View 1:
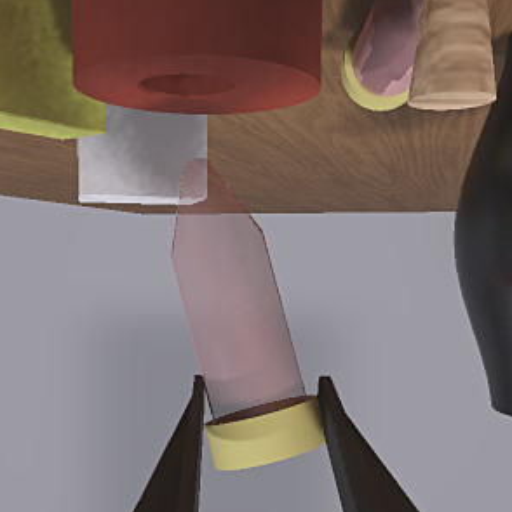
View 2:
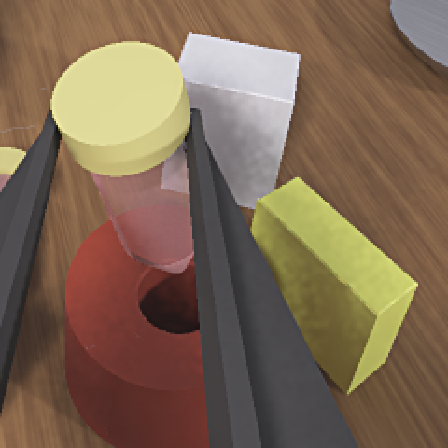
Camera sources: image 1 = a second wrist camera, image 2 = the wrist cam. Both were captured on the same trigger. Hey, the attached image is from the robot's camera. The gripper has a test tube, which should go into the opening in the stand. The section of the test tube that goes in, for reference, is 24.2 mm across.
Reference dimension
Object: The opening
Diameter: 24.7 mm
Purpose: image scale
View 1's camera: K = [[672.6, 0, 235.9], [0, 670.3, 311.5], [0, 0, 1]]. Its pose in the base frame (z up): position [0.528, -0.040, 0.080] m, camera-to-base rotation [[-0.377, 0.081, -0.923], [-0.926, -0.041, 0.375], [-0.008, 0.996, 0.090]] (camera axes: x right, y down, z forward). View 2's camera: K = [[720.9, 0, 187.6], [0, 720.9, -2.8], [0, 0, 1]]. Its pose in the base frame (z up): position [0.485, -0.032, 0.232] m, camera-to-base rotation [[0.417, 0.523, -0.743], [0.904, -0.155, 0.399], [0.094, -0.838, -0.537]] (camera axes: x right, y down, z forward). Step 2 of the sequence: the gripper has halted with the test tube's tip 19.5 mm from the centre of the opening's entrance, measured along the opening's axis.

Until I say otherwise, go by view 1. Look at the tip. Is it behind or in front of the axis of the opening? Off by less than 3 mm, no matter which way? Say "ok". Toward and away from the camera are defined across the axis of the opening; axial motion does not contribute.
In front

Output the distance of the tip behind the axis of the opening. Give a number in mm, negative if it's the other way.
-4

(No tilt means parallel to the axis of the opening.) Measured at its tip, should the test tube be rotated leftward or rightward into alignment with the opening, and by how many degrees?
Rightward, 14°

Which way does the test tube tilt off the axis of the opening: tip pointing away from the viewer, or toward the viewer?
Away
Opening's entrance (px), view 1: [188, 87]
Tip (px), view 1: [195, 162]
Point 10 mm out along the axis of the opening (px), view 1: [188, 126]
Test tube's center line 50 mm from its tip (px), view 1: [245, 351]
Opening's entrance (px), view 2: [177, 294]
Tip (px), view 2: [176, 263]
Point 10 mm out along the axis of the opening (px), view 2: [180, 273]
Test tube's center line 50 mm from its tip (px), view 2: [141, 160]
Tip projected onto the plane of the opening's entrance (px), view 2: [171, 305]
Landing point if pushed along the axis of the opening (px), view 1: [195, 84]

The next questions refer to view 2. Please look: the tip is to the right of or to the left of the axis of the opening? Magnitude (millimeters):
Left, 2 mm

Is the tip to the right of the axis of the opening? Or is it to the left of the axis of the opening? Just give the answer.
Left
